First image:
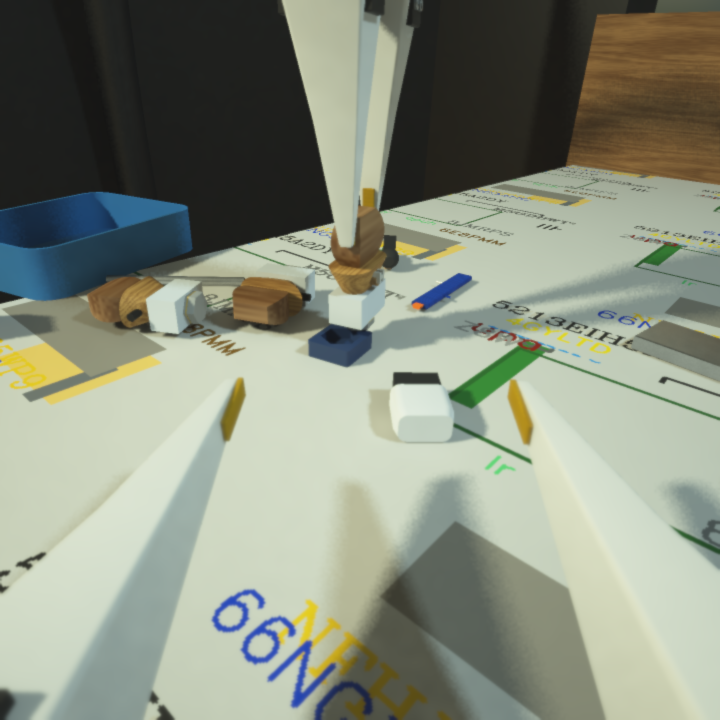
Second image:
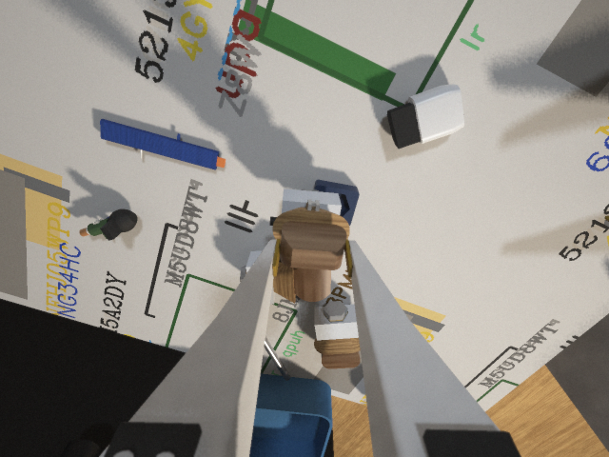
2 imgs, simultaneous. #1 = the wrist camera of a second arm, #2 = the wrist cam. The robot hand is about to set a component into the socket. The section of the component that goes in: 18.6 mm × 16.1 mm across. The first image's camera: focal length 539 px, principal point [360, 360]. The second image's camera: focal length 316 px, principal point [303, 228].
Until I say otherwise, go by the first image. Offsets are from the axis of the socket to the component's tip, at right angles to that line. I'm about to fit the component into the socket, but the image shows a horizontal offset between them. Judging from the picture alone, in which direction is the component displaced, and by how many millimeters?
Right, 9.0 mm.
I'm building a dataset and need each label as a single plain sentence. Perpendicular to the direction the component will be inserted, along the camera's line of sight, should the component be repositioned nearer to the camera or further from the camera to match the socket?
It should be repositioned nearer to the camera.
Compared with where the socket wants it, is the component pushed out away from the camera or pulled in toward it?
Pushed out
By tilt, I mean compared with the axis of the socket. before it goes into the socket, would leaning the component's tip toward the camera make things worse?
no
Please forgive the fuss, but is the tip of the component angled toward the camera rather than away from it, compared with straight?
No
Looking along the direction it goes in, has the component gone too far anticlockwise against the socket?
Yes
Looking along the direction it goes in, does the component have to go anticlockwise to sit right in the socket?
No
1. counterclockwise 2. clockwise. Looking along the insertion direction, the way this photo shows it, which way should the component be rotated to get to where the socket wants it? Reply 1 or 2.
2
